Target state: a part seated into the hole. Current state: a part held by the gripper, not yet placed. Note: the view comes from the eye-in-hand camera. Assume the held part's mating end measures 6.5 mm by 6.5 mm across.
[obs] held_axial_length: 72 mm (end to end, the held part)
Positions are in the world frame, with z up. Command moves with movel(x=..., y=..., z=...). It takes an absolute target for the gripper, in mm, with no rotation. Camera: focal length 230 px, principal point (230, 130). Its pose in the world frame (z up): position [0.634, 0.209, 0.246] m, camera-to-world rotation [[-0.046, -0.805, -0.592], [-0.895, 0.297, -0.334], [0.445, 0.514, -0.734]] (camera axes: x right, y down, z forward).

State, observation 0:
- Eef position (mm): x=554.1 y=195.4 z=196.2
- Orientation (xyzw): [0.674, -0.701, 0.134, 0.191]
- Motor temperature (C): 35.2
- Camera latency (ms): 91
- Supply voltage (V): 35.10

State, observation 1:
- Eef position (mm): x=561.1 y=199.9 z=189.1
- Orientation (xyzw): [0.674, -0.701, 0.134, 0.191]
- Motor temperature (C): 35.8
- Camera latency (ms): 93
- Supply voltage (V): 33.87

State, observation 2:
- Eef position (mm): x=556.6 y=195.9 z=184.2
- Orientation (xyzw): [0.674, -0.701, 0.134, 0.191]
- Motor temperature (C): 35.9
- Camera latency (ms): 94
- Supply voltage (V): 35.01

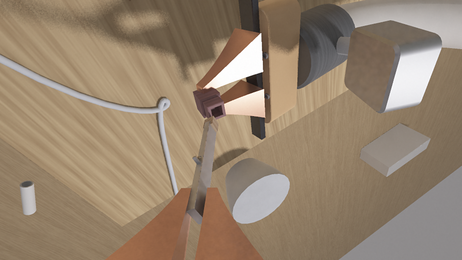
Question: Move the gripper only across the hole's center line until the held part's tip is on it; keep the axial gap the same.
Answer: movel(x=560.7, y=190.6, z=184.3)
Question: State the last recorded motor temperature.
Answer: 35.9 C
